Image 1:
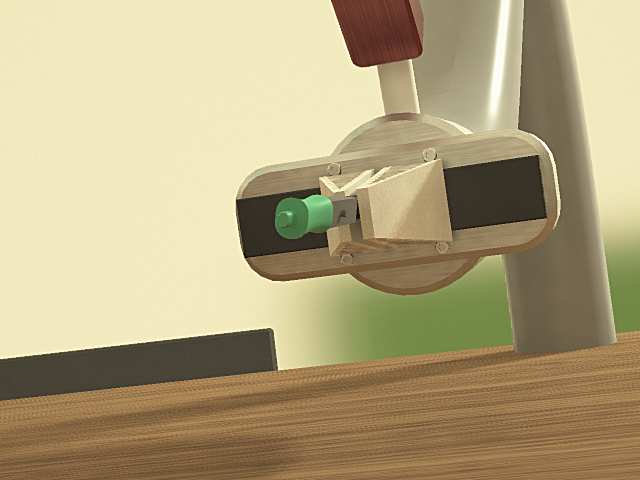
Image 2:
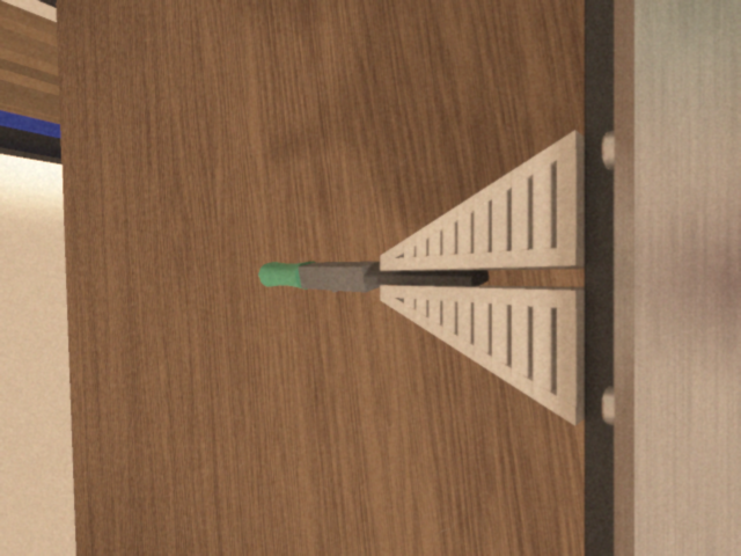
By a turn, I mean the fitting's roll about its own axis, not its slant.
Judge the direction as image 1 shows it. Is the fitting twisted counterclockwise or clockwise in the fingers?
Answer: clockwise
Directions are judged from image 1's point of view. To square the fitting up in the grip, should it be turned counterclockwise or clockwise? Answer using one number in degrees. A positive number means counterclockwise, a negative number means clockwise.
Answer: +13.5
